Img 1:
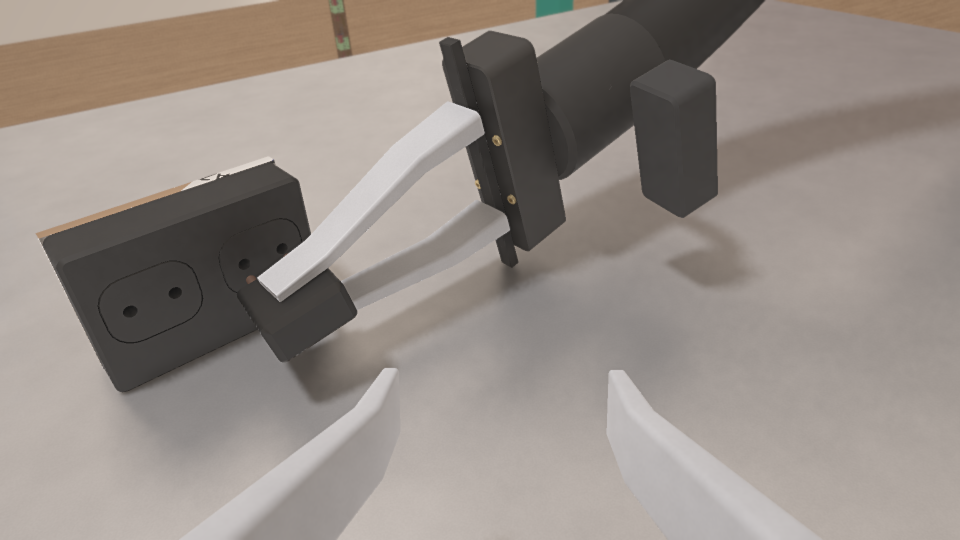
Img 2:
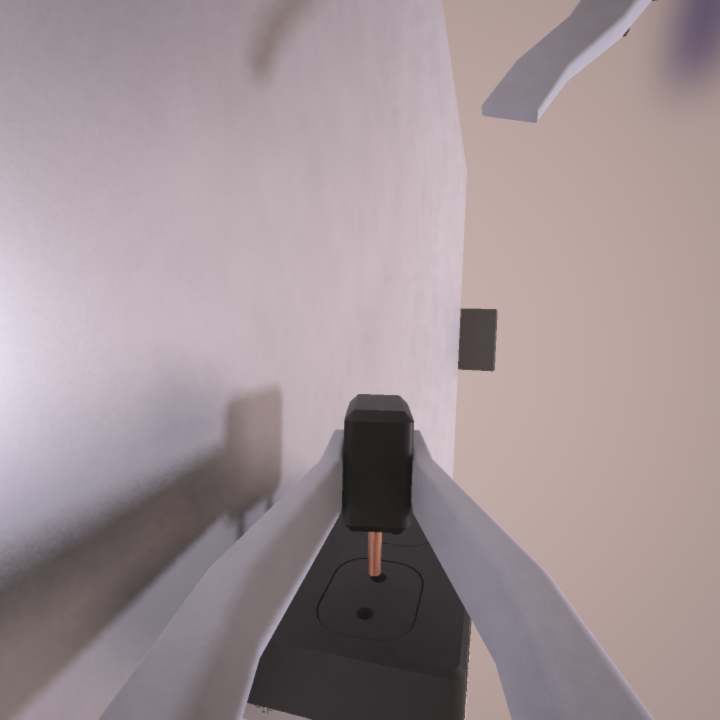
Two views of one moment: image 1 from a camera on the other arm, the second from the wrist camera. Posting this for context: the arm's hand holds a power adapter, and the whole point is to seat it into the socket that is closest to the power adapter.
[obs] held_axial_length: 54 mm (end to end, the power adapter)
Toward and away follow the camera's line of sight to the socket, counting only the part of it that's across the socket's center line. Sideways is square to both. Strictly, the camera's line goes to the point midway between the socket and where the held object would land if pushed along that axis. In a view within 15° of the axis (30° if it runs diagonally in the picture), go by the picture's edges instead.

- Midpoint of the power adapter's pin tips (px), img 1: (269, 268)
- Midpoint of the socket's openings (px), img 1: (263, 256)
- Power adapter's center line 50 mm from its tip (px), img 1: (310, 320)
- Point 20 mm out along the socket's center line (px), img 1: (282, 272)
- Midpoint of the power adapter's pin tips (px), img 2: (373, 559)
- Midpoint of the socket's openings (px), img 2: (372, 594)
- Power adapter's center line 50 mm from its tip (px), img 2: (378, 413)
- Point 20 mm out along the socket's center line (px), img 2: (372, 540)
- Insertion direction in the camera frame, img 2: [0.00, 0.98, 0.19]
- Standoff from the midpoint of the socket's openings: 11.5 mm
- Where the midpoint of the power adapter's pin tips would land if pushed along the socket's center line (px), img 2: (373, 589)
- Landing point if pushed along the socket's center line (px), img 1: (258, 258)
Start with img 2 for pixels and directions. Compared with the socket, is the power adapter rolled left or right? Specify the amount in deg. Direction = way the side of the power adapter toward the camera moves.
Right, 13°
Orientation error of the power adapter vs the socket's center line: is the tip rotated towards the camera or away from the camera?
Towards
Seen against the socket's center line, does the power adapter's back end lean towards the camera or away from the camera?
Away
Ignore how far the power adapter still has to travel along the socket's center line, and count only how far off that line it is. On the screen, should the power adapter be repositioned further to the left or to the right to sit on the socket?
It should be repositioned further to the left.
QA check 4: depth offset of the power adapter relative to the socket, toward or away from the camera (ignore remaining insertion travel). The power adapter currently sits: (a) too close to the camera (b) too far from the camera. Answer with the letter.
b
